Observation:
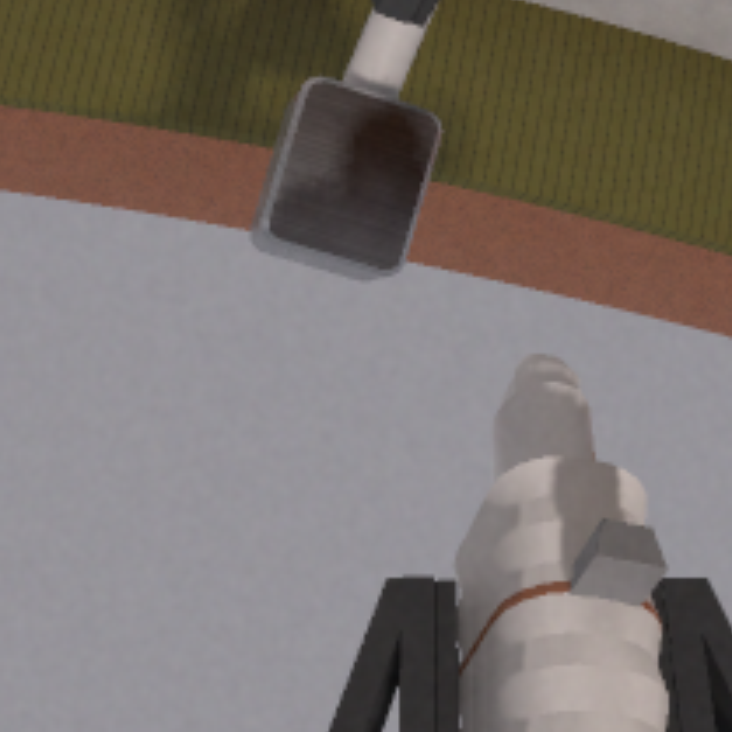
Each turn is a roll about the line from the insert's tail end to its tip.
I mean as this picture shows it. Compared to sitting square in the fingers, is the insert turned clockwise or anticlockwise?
Clockwise

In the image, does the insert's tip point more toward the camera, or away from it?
Away

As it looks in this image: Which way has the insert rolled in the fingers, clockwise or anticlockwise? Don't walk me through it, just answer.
Clockwise

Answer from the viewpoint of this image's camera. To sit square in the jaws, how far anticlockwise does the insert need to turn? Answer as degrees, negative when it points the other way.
16

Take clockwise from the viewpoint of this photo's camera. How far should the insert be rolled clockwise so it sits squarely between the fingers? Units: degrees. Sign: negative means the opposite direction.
-16
